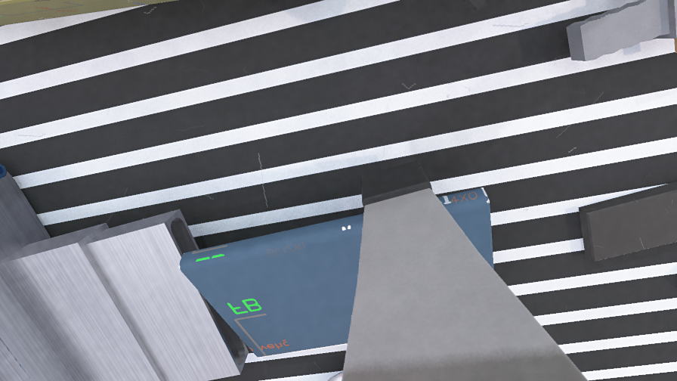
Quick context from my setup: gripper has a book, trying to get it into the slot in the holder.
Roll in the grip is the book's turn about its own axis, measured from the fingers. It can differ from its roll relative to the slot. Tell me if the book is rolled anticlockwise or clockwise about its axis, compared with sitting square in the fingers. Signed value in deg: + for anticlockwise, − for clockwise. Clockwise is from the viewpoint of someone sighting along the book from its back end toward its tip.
+19
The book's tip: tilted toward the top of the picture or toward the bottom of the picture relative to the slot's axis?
up
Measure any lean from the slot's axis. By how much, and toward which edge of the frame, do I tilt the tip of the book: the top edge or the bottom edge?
2° toward the bottom edge
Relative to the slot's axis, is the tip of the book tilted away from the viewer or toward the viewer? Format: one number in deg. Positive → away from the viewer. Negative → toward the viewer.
+1
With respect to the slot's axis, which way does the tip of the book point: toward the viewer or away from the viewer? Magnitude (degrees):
away, 1°
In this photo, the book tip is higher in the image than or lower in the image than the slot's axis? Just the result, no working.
lower
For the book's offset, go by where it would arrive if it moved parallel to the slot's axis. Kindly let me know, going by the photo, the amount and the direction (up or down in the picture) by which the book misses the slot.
Down, 7 mm
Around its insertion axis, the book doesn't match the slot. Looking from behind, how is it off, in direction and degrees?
Counter-clockwise by 19°
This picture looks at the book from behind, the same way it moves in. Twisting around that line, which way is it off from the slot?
Counterclockwise.
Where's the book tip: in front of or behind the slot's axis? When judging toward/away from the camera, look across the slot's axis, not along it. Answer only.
behind
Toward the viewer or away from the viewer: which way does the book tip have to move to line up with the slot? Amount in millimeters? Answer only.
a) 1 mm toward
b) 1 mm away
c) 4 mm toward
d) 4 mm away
c
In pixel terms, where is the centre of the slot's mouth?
(211, 295)
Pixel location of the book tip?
(225, 311)
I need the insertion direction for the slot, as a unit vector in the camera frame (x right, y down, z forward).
[-0.95, 0.25, 0.16]
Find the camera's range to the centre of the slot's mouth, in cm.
16.2 cm
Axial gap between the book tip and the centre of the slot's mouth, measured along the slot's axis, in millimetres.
2 mm
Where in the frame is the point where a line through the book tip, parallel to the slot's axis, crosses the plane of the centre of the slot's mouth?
(219, 312)
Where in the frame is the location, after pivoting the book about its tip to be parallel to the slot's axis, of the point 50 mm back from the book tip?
(345, 284)
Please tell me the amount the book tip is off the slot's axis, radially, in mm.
8 mm
